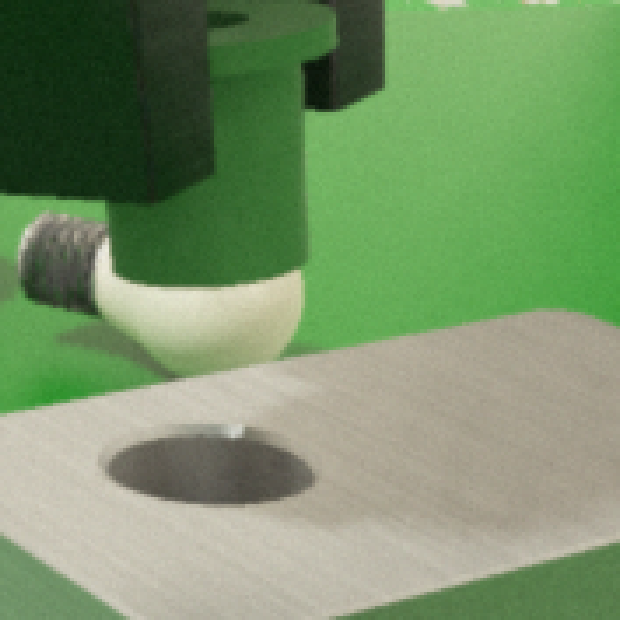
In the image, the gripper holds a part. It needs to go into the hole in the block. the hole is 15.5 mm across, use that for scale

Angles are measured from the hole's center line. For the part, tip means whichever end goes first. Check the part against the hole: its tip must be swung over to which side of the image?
Left
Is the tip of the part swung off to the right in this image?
Yes.
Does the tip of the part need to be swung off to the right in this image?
No.
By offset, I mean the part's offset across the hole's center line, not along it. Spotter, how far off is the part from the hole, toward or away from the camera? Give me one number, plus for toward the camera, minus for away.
+1.3 mm
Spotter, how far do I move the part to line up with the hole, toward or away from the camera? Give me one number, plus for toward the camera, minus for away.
-1.3 mm
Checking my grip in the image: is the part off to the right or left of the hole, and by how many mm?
Left, 0.8 mm
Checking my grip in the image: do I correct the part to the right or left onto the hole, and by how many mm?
Right, 0.8 mm
